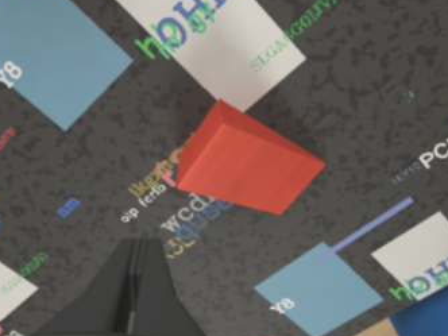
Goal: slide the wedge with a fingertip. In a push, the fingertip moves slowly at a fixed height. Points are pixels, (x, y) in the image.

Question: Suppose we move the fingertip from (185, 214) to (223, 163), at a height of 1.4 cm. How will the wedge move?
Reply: It slides, and turns clockwise by about 15° (seen from above).
